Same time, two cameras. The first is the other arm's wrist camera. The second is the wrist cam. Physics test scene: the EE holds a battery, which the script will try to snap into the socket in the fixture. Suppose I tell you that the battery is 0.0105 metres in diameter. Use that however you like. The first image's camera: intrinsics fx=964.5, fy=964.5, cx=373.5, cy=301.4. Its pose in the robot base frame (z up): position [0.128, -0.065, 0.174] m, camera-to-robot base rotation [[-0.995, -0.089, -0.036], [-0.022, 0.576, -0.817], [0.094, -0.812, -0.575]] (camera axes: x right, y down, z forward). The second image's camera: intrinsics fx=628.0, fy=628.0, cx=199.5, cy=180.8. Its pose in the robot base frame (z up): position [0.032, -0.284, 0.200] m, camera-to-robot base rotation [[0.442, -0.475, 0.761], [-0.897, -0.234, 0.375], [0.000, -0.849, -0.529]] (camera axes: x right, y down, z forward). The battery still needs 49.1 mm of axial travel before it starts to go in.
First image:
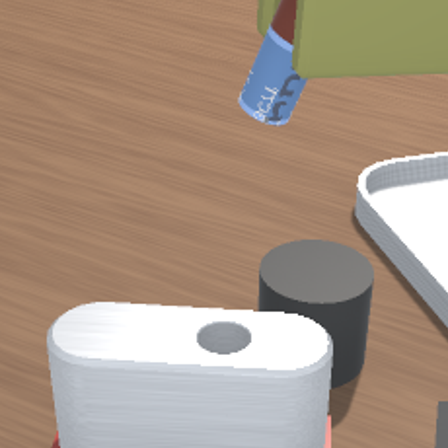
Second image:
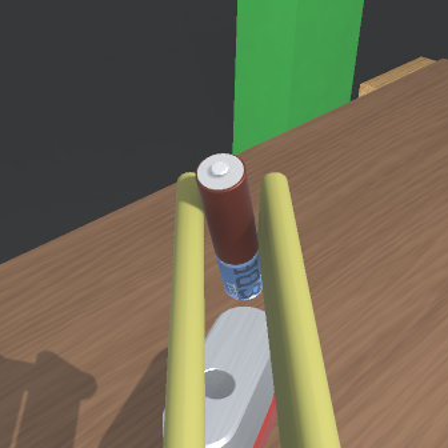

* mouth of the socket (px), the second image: (216, 383)
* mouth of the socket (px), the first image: (224, 336)
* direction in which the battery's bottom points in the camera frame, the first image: [-0.43, 0.73, 0.53]
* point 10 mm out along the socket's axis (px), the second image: (216, 360)
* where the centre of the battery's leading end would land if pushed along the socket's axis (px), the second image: (238, 409)
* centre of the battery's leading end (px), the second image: (244, 282)

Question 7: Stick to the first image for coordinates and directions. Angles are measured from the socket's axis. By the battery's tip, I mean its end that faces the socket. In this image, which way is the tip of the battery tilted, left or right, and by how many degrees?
Left, 20 degrees

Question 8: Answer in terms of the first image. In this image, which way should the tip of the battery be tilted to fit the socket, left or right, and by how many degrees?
Right, 20 degrees
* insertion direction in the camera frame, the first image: [-0.09, 0.81, 0.58]
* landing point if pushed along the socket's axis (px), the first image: (256, 313)

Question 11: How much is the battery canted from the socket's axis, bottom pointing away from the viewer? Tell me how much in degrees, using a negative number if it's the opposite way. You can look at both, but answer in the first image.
3

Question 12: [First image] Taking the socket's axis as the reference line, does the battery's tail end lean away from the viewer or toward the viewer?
toward
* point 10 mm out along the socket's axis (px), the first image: (224, 299)
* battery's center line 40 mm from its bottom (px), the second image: (223, 183)
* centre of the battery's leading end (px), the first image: (262, 110)

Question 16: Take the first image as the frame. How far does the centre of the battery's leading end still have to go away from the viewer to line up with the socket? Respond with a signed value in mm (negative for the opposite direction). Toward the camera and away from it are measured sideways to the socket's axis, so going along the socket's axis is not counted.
-9
